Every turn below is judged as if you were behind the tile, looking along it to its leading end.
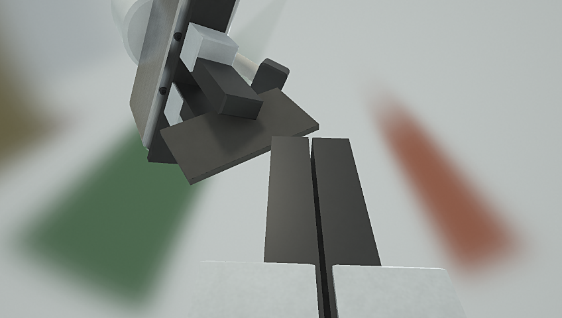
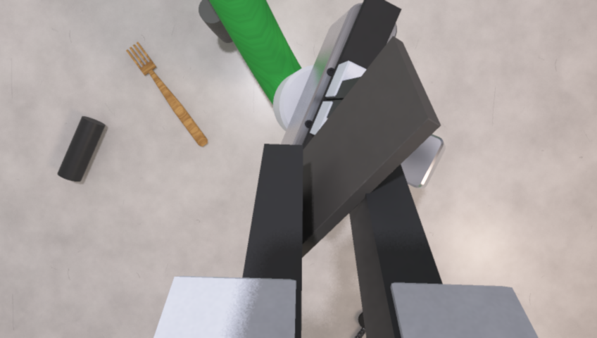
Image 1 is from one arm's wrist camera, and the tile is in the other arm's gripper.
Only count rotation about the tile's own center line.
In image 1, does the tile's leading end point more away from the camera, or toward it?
Toward

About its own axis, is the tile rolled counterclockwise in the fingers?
No
